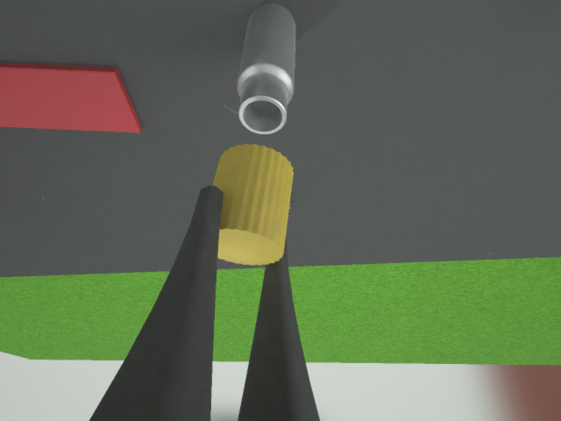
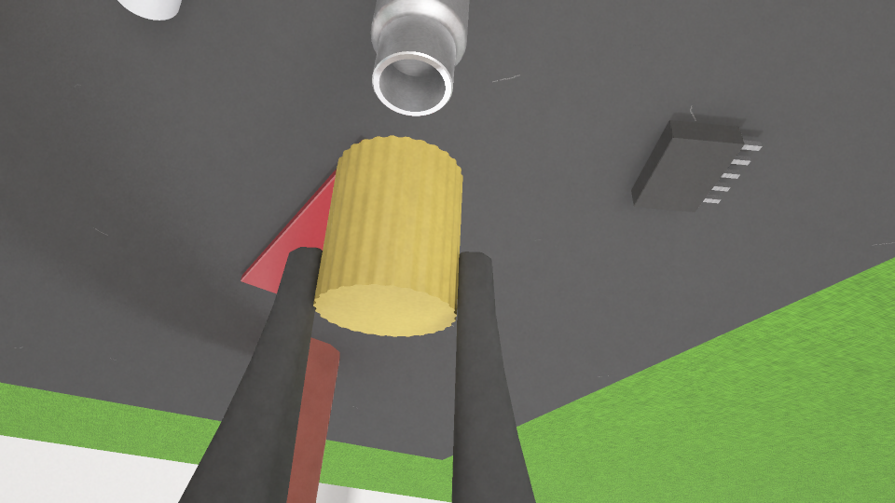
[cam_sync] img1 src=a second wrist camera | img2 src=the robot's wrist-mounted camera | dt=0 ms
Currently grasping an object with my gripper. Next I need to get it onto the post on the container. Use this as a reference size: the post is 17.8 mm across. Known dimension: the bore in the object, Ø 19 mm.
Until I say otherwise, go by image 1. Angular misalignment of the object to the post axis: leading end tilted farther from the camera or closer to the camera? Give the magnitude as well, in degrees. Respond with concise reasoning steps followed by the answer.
If it were straight, the object would be seen about 49° from end-on
It's seen about 53° from end-on
Its tail end leans 53 - 49 = 4° farther from the camera, so its leading end points closer to the camera
So: Closer, 4°
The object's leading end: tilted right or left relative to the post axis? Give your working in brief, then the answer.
Leading end at (256, 169)
20 mm back along its center line: (245, 222)
If it were straight, that would be at (250, 220)
The difference has a component of 4.8 px left
At about 3.41 px/mm, that's 4.8 / 3.41 = 1.4 mm
Its tail end leans asin(1.4 / 20) = 4° that way, so its leading end points right
So: Right
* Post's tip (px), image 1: (262, 116)
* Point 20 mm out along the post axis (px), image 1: (258, 156)
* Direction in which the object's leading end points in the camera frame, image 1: [0.12, -0.86, 0.50]
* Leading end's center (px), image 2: (400, 175)
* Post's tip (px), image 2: (412, 86)
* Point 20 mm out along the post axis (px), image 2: (403, 154)
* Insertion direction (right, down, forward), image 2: [0.06, -0.83, 0.55]
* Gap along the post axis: 25.4 mm
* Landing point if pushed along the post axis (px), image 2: (412, 87)
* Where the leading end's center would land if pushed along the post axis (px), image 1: (262, 117)
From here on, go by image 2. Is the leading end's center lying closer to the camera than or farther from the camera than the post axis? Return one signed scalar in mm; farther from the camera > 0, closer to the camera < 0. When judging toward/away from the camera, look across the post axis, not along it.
0.3
